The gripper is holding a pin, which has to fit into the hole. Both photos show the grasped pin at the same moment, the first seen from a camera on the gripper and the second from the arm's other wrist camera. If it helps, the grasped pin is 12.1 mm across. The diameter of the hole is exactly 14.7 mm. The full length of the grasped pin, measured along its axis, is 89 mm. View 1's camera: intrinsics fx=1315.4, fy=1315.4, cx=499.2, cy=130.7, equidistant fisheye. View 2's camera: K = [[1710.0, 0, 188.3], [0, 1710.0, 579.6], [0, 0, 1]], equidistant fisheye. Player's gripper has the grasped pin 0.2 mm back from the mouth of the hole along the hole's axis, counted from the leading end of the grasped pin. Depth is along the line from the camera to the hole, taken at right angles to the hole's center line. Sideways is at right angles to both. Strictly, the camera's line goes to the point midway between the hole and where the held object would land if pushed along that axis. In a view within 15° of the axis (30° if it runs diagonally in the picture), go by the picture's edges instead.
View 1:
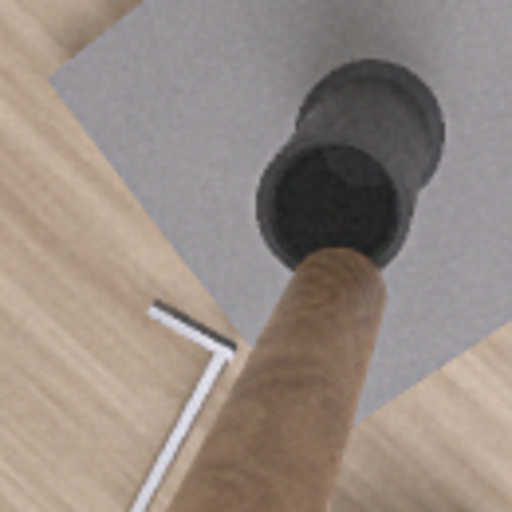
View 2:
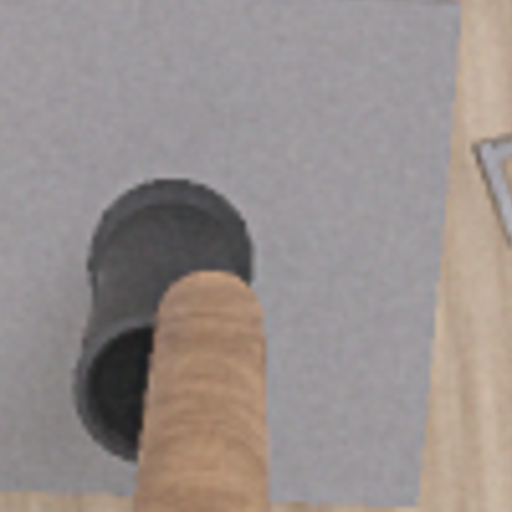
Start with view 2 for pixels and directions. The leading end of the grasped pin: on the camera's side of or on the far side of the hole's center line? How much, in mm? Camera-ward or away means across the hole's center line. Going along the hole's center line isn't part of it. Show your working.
View 2: tip at (210, 321), hole at (155, 391)
View 1: tip at (337, 295), hole at (333, 209)
Let g be the gap along the axis, d the offset away from view 2's camera, and s the offset to the right in view 2
s ≈ 5.5 mm
In view 2 it looks -8.6 mm out along the axis: 0.39 g + 0.92 d - 0.03 s = -8.6
In view 1 it looks 9.1 mm out along the axis: 0.28 g - 0.49 d + 0.83 s = 9.1
Solving: g = 0.1 mm, d = -9.2 mm
=> camera's side, 9.2 mm
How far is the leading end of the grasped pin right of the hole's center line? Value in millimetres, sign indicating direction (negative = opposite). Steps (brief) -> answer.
Tip at (210, 321), hole at (155, 391)
Gap along the axis ≈ 0.2 mm
Pushed straight in, it lands at (210, 321)
Its miss has a component of 48.8 px right
Scale that way ≈ 8.84 px/mm
Offset = 48.8 / 8.84 = 5.5 mm
=> +5.5
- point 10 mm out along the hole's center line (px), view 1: (322, 231)
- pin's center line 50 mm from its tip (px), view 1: (267, 470)
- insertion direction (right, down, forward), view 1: [0.00, -0.19, 0.98]
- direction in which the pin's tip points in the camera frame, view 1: [0.01, -0.18, 0.98]
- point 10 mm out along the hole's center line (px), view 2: (150, 427)
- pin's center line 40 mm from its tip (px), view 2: (202, 480)
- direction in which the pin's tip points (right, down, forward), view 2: [0.03, -0.50, 0.87]
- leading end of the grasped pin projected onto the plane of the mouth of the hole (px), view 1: (338, 294)
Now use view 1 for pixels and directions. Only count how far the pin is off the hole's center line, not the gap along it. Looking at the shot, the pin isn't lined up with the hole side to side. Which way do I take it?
Left
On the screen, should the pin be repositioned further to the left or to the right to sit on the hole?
It should be repositioned further to the left.
